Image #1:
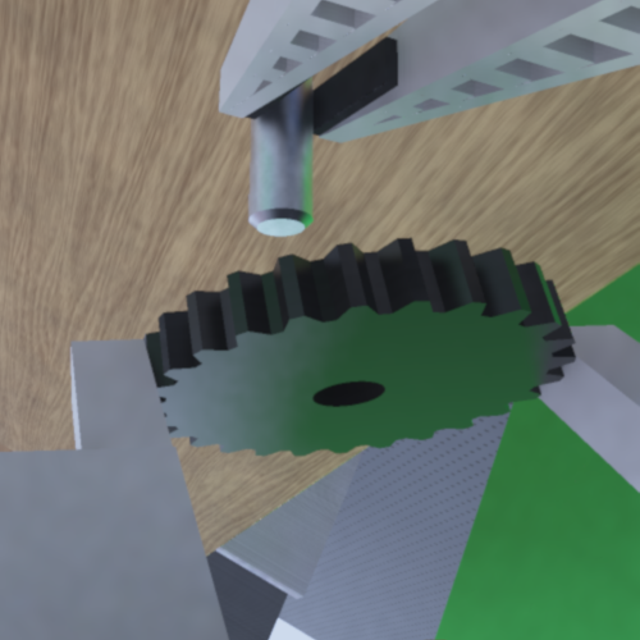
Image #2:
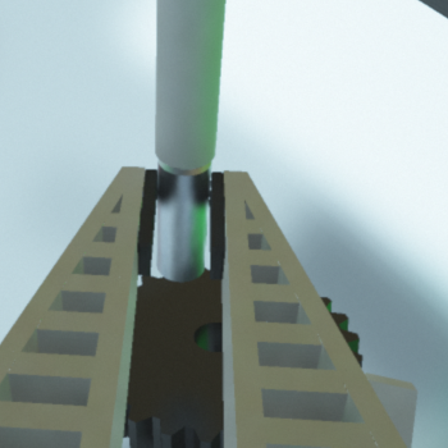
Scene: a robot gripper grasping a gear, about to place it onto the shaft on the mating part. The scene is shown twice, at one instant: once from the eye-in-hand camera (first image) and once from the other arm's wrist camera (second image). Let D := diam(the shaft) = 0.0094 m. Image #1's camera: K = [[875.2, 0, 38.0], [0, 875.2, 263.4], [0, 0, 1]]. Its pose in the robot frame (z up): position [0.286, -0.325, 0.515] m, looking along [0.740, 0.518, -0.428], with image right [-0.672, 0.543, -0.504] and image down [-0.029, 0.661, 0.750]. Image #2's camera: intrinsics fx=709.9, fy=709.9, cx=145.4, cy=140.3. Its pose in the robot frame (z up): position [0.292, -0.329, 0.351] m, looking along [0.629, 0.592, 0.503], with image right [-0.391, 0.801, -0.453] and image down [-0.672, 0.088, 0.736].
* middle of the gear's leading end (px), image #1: (337, 340)
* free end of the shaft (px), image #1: (280, 227)
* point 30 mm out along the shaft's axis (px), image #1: (279, 426)
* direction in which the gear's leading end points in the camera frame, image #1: [-0.03, -0.87, 0.50]
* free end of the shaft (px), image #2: (180, 268)
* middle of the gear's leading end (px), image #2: (217, 336)
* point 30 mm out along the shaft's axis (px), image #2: (176, 368)
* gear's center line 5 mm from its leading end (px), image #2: (217, 356)
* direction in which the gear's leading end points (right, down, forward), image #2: [-0.04, -0.93, -0.37]
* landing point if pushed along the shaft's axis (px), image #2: (222, 278)
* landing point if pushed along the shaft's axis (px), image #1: (335, 233)
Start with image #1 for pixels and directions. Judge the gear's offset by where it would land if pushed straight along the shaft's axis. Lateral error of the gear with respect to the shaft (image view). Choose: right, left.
Right
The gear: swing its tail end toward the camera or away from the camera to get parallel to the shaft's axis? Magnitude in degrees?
away, 9 deg
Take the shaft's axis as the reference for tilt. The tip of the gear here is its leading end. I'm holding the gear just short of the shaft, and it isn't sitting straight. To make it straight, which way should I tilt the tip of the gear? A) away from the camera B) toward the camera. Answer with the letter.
B
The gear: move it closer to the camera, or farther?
Closer
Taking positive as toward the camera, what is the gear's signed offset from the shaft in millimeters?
-2.8 mm
